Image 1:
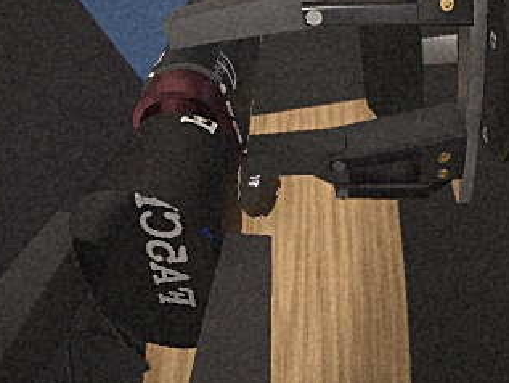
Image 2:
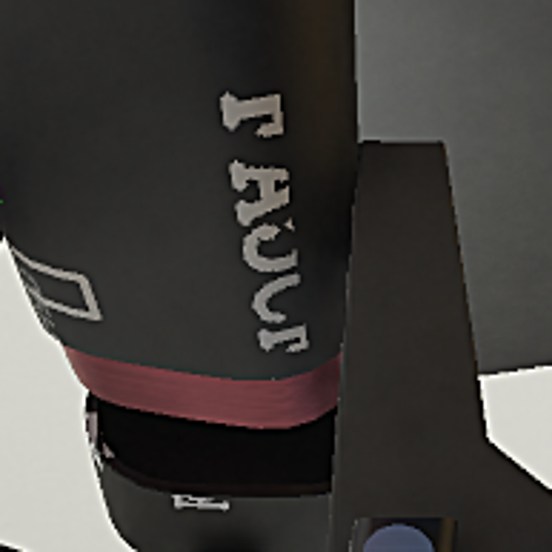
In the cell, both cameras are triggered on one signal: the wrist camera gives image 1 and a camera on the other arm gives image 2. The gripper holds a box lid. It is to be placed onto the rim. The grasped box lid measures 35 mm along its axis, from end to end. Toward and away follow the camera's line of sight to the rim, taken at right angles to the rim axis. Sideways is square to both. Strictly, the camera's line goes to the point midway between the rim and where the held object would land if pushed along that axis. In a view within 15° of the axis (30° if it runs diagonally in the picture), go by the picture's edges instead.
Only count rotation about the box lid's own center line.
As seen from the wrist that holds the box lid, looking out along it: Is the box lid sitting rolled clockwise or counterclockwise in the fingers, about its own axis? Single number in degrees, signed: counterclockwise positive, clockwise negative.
0
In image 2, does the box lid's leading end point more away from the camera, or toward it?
toward
